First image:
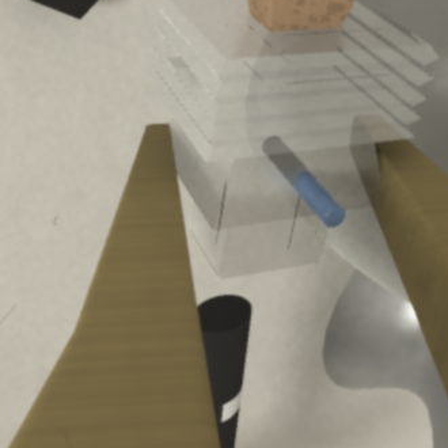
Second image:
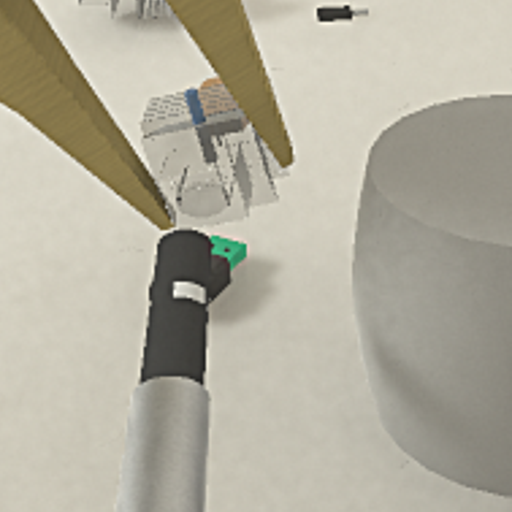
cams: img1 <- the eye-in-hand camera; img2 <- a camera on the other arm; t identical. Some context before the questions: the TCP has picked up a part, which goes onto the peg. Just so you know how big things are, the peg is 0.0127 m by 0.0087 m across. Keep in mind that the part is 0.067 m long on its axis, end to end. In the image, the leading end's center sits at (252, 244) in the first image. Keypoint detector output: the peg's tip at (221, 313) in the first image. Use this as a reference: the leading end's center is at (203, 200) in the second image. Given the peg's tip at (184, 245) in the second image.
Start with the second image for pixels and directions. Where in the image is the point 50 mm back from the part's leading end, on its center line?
(222, 111)
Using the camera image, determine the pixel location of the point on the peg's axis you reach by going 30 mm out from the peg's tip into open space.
(190, 182)
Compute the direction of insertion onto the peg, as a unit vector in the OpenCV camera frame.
[-0.02, 0.42, -0.91]
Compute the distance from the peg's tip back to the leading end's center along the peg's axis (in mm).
16.9 mm
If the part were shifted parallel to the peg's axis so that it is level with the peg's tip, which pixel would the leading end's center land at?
(200, 237)
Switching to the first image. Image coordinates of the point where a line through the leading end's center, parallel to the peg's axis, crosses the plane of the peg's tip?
(244, 312)
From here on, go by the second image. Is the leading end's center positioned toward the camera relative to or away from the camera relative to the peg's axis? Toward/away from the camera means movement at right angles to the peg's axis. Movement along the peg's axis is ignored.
toward
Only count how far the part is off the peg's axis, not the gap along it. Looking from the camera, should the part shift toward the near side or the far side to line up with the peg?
Far side
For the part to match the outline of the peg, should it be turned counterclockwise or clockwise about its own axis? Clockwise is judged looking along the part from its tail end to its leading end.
counterclockwise
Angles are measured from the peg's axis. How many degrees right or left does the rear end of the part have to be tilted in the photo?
4° left.
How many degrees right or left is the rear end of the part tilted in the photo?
4° right.
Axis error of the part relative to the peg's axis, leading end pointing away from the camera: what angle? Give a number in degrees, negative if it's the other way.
0
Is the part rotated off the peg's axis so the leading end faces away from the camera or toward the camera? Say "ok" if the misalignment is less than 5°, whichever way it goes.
ok
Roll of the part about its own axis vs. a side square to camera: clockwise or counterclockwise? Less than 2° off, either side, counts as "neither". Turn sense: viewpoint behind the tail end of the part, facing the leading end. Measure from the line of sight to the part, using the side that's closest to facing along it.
clockwise
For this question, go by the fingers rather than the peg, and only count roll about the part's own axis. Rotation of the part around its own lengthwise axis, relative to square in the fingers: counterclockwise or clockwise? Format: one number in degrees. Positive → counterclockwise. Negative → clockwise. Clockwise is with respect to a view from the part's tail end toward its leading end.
16
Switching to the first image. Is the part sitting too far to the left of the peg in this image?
No
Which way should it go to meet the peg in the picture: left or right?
Left
